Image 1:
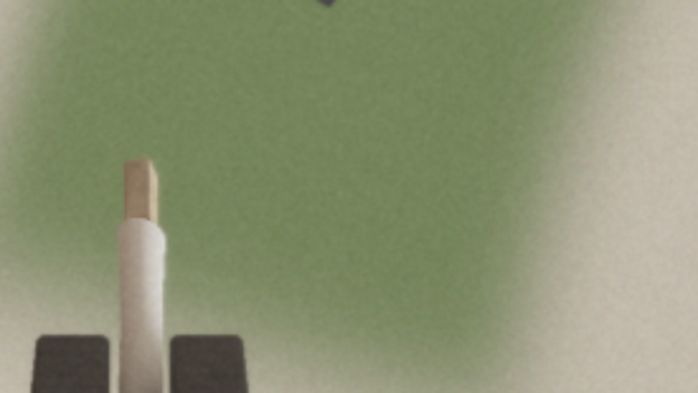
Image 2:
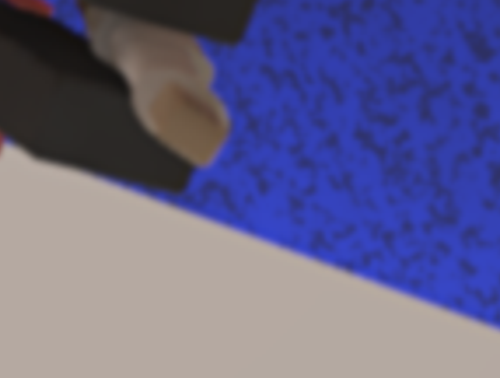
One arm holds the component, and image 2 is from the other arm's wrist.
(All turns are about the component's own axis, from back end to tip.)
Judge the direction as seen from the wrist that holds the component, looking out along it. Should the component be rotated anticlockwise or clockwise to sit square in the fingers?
clockwise
